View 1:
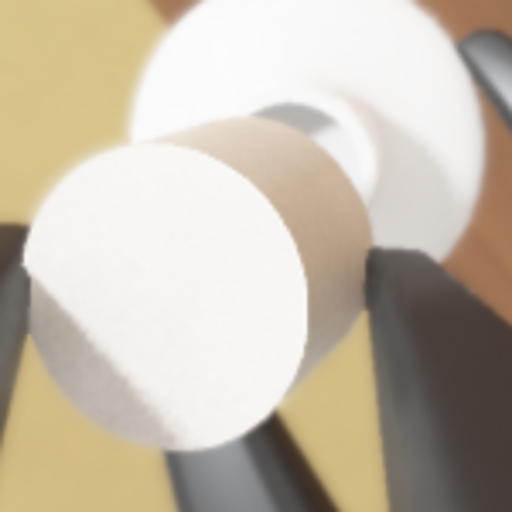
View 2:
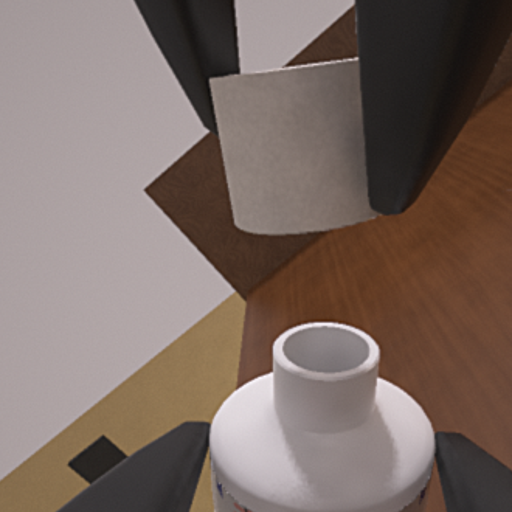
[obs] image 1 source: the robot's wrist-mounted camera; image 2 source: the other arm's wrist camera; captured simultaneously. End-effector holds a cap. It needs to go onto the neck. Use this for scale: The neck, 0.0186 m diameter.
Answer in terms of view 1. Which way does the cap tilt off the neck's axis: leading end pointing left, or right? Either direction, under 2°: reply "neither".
Right
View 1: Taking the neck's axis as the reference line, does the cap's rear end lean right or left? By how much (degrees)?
Left, 12°
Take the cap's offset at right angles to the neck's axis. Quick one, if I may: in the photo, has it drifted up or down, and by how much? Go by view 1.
Down, 2.7 mm
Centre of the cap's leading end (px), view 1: (246, 246)
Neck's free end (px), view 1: (290, 171)
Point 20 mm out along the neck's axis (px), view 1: (270, 207)
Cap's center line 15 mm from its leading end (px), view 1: (185, 282)
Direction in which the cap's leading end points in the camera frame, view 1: [0.38, -0.07, 0.92]
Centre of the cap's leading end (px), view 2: (313, 213)
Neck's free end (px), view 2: (326, 348)
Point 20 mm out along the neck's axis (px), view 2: (331, 240)
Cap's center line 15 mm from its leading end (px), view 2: (300, 109)
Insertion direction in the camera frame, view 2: [-0.03, 0.86, 0.52]
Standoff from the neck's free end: 24.9 mm
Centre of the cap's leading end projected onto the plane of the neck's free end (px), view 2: (309, 351)
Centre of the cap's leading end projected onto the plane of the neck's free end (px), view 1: (275, 196)
